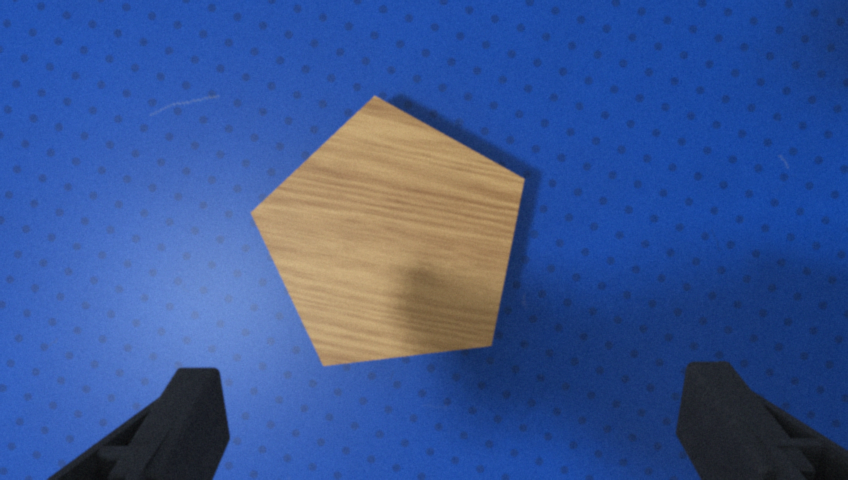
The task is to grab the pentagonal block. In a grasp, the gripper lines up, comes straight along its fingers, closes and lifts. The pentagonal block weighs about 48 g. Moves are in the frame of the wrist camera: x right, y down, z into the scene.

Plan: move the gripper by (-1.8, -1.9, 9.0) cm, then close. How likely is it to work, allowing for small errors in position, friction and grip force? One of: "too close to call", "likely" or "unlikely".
likely

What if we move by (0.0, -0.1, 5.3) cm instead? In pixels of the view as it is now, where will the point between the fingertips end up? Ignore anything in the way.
(443, 347)

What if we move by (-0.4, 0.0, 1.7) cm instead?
(429, 380)

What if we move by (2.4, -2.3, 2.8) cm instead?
(551, 269)

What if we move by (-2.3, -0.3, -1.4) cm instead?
(311, 408)

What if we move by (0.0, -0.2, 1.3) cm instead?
(449, 373)

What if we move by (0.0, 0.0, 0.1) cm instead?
(452, 400)

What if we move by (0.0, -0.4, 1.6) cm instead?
(448, 364)
